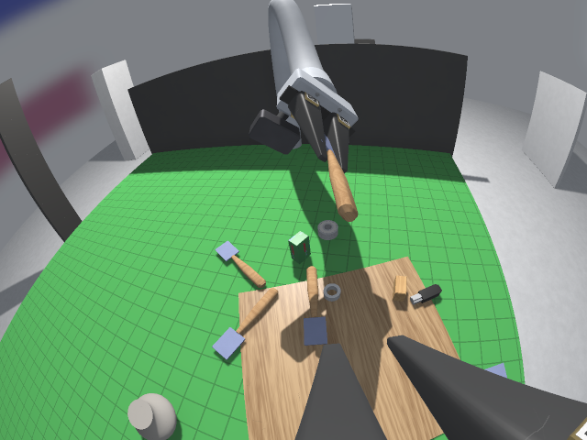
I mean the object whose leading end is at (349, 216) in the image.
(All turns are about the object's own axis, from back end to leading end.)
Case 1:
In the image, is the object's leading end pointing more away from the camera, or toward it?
toward
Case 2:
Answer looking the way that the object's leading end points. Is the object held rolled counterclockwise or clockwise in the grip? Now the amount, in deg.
16 degrees counterclockwise
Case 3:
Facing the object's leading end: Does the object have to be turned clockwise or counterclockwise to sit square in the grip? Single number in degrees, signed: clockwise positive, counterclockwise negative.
-16
